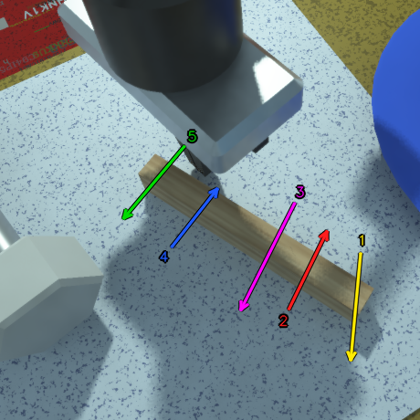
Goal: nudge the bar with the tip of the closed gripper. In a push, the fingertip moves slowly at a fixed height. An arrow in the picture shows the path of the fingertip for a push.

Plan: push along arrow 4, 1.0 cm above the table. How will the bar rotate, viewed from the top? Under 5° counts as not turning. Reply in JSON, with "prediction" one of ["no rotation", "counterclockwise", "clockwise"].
{"prediction": "clockwise"}
